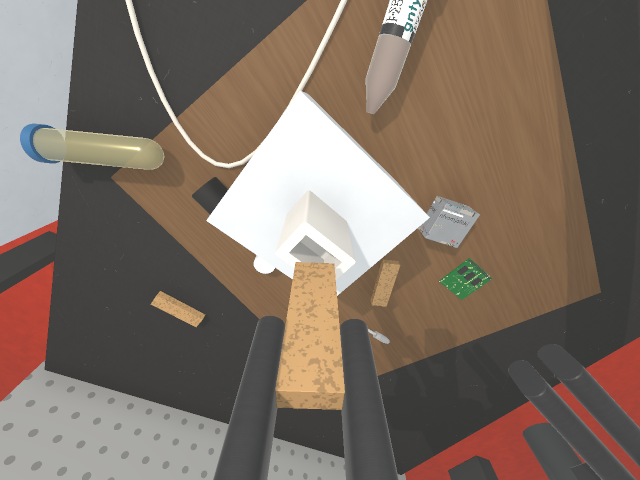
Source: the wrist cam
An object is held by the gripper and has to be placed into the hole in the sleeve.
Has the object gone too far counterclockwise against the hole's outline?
Yes

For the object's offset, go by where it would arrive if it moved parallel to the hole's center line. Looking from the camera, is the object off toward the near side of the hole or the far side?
Far side

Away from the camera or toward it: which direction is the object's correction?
Toward the camera.
